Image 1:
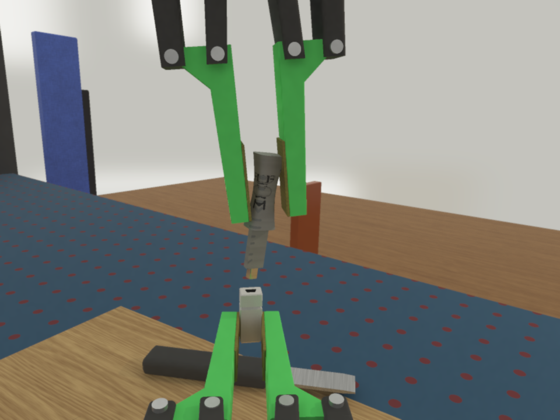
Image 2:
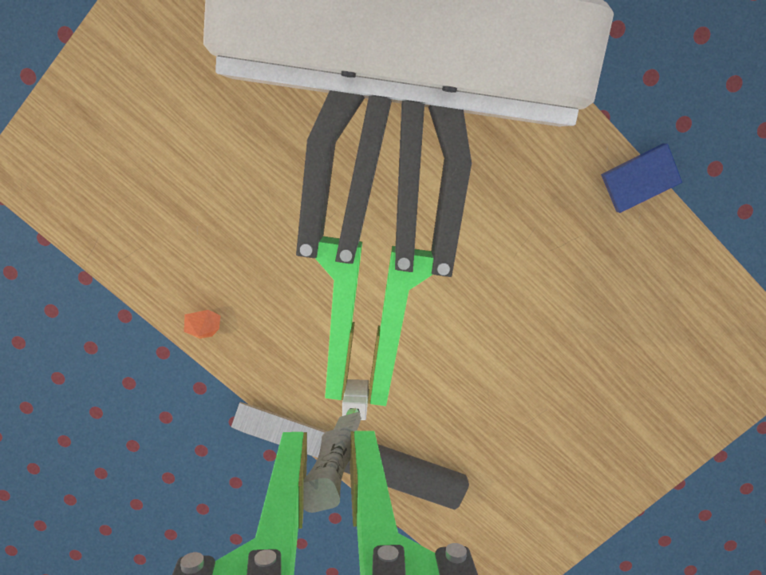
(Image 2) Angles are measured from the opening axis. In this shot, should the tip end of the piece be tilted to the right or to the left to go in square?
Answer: It should be tilted to the left.

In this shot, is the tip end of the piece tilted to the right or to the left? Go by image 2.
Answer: It's tilted to the right.

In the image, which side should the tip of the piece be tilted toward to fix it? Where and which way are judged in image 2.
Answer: Left

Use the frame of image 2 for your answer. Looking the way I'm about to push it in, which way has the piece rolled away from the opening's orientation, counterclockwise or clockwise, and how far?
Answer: Counterclockwise, 22°.

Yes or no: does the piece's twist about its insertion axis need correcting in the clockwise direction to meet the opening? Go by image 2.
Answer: Yes

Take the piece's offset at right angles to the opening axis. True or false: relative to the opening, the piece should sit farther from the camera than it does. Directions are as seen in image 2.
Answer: True
